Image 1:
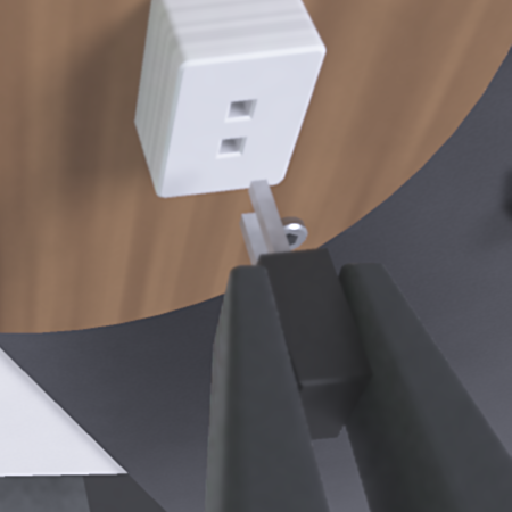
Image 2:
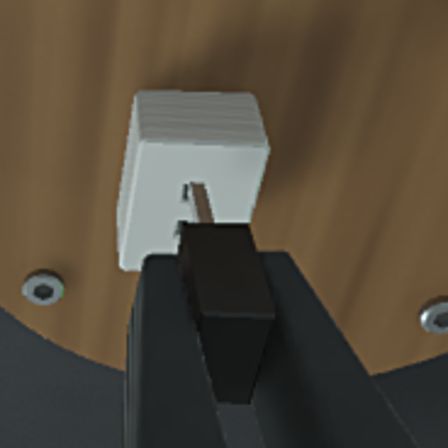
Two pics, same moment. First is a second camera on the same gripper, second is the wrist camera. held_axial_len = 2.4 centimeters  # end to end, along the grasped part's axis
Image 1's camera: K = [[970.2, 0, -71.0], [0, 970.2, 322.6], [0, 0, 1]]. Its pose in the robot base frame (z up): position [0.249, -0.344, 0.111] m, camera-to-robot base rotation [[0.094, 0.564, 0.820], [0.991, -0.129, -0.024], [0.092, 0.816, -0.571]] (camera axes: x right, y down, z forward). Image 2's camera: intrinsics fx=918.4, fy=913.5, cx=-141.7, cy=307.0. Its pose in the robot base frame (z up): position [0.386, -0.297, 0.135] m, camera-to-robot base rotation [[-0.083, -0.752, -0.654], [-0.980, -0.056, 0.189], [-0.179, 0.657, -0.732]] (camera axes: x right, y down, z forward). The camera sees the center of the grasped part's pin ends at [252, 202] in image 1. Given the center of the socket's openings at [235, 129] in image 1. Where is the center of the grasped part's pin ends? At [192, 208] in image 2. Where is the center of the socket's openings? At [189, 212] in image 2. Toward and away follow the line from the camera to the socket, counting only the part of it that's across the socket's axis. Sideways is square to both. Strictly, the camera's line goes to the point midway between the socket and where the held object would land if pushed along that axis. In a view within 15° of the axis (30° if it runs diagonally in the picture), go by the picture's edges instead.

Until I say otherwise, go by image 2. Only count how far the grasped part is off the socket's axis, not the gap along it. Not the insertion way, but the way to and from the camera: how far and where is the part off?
4.7 mm too close to the camera
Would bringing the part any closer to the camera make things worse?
Yes
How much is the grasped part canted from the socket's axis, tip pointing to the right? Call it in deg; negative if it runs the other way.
-2
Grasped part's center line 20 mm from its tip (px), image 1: [307, 370]
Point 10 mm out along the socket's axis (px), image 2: [197, 265]
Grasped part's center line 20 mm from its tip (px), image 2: [219, 329]
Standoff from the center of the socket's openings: 5.8 mm
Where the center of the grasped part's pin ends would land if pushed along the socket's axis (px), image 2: [187, 178]
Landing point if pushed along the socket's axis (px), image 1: [237, 160]
